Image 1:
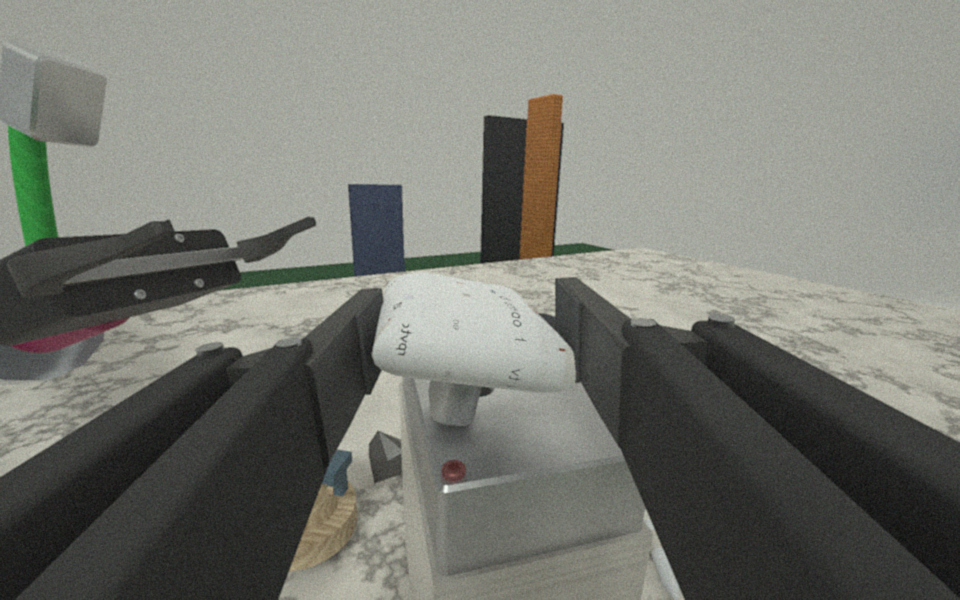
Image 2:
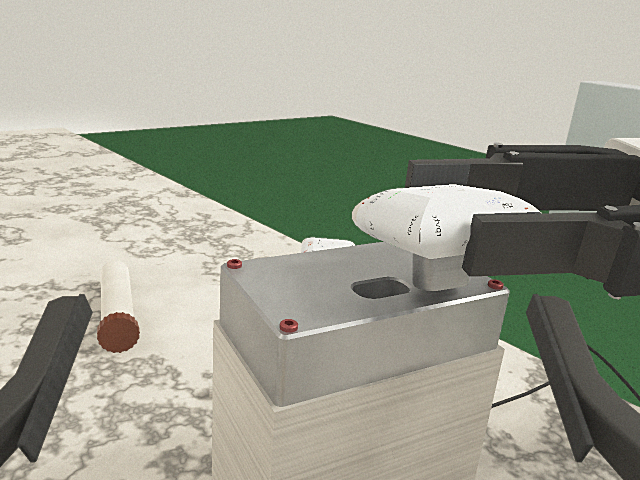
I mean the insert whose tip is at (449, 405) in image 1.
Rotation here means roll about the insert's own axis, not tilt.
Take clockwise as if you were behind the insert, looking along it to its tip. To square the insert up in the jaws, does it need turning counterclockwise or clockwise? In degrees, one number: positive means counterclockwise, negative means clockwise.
-9

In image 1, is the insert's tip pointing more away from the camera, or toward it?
away
